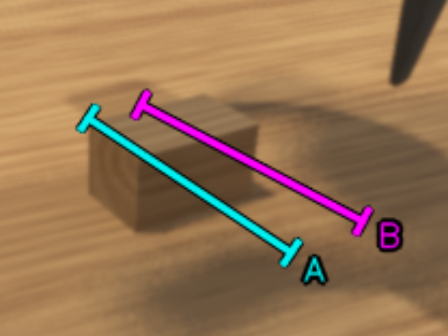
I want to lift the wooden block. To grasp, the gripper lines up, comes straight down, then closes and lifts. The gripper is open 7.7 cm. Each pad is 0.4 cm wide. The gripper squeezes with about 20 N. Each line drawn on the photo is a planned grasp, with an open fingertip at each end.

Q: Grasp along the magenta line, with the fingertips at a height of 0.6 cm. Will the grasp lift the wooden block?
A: No.
